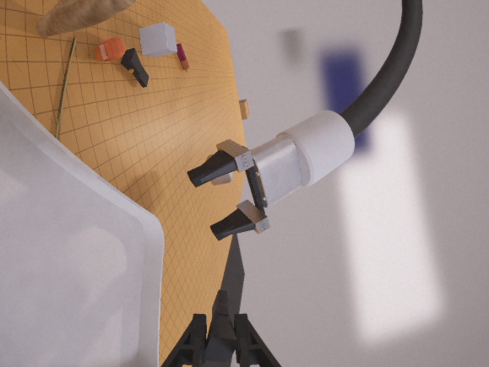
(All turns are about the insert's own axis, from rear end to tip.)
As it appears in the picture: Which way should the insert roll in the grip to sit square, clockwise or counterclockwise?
counterclockwise
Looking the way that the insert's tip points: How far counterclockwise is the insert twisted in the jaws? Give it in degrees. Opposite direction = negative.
-15
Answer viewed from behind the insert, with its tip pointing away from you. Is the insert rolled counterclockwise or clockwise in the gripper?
clockwise
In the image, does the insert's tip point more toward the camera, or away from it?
away
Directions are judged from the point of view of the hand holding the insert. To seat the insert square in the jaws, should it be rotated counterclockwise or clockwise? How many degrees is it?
counterclockwise, 15°
